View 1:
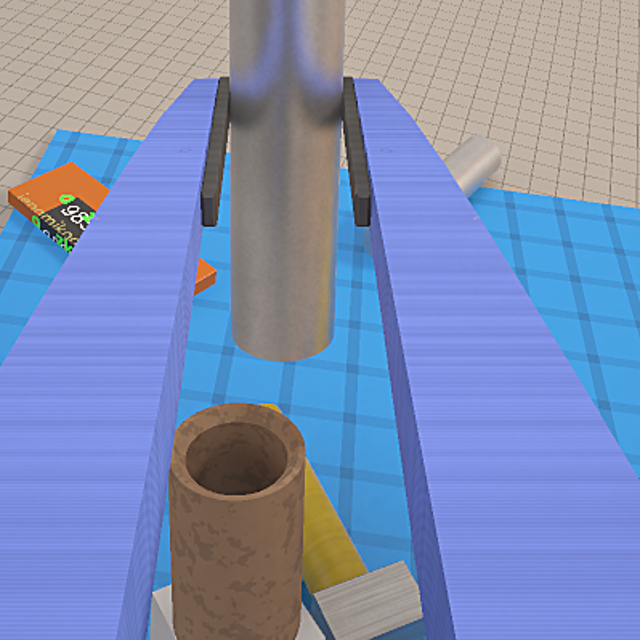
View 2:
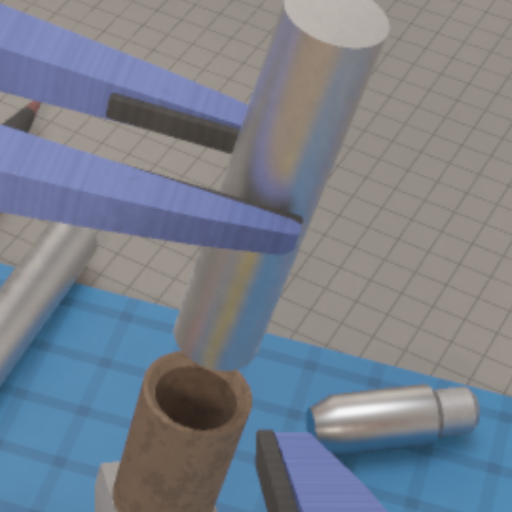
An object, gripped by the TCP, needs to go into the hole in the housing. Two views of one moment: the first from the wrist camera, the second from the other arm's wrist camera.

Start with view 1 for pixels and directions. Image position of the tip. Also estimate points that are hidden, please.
(282, 330)

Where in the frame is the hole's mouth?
(236, 448)

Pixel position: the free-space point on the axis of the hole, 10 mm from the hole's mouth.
(236, 404)

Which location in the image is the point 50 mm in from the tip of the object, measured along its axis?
(286, 60)

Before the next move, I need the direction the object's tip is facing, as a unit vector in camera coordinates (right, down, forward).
[-0.01, 0.94, 0.33]

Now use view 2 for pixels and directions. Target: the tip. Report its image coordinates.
(216, 337)

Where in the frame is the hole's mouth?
(197, 391)

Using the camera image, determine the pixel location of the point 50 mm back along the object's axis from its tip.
(284, 154)

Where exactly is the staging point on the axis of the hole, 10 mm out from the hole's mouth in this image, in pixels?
(207, 362)

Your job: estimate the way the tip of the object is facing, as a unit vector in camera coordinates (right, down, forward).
[-0.19, 0.63, 0.75]

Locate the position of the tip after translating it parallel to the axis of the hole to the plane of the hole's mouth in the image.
(190, 417)

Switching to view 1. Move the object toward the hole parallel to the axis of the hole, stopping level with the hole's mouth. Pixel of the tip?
(280, 449)

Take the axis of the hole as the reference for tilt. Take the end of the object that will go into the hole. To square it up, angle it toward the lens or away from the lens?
Away from the lens

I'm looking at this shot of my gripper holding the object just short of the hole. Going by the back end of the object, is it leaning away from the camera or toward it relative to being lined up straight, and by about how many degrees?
Away from the camera, 1.6°

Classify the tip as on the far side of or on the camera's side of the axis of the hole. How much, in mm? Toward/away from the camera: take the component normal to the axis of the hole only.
camera's side, 0.3 mm
